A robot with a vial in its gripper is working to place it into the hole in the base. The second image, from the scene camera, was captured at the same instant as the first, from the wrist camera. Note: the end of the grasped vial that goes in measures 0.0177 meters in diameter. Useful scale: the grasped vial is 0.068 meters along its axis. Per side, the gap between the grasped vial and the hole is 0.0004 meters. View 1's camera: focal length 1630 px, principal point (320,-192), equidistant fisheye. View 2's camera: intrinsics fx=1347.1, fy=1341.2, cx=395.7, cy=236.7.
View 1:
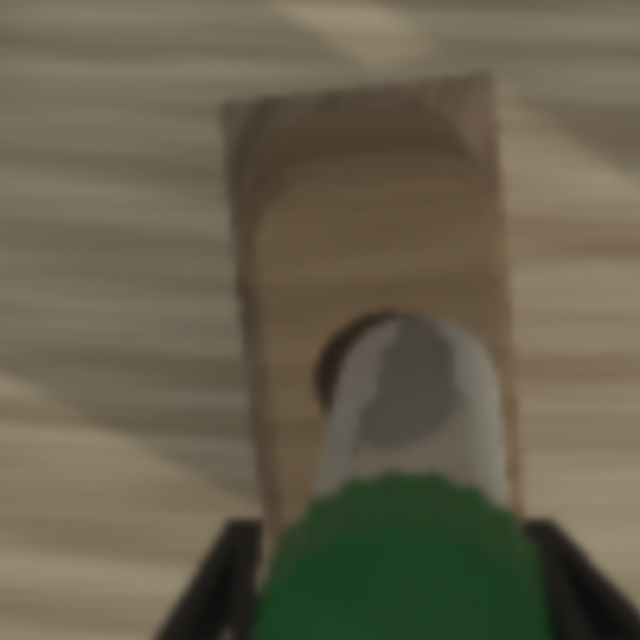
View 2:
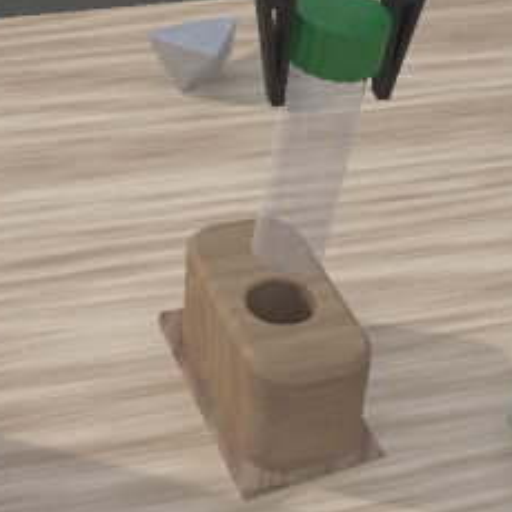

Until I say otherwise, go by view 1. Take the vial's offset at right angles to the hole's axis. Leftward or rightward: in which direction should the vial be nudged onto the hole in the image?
Leftward

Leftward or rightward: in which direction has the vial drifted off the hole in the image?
Rightward

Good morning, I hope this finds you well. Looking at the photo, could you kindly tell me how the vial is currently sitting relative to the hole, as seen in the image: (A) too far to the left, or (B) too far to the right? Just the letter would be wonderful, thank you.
B

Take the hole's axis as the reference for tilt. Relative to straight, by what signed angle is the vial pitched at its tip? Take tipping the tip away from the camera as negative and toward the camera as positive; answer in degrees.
-4°

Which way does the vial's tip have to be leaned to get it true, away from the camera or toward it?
Toward

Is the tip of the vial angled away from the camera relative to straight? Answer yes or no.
yes

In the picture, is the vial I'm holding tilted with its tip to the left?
No

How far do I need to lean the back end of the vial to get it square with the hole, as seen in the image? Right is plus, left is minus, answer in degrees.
4°

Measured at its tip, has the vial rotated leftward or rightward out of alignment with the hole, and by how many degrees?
Rightward, 4°

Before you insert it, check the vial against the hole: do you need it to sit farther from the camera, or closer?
Farther

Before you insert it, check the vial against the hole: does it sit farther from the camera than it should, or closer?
Closer
